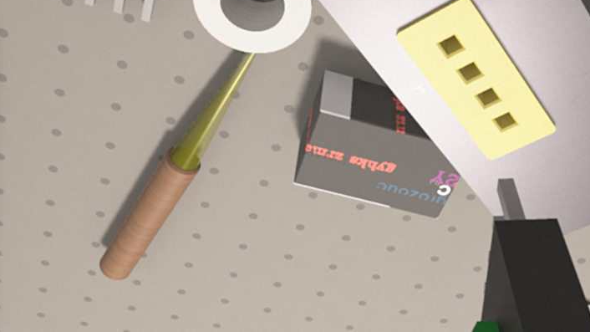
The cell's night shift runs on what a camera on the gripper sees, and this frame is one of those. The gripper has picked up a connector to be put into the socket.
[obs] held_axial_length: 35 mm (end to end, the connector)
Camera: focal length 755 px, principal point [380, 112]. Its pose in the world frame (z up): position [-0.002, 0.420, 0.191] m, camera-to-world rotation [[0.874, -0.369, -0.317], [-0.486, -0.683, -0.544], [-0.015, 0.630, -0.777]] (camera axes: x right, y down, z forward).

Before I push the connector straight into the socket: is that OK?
Not yet. Swing the connector's rear end 4.9° left, pivoting on its leading end. Turn it 33.9° counterclockwise, as seen from its rear end. Shift the connector 0.6 mm right and 1.8 mm to the far side. Then guide it straight in.

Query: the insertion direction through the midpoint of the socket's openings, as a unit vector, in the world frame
[0.00, 0.00, -1.00]

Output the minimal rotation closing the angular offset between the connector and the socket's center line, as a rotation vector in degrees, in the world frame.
[0, -5, 0]
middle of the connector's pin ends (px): [497, 238]
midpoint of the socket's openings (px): [479, 85]
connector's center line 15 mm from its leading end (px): [516, 310]
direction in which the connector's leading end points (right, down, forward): [-0.06, -0.59, 0.81]
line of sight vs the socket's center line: 37.5°
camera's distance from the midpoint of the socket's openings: 16.3 cm
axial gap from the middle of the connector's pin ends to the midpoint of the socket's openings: 44.4 mm
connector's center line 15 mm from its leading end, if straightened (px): [507, 313]
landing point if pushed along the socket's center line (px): [475, 79]
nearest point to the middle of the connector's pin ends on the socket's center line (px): [502, 244]
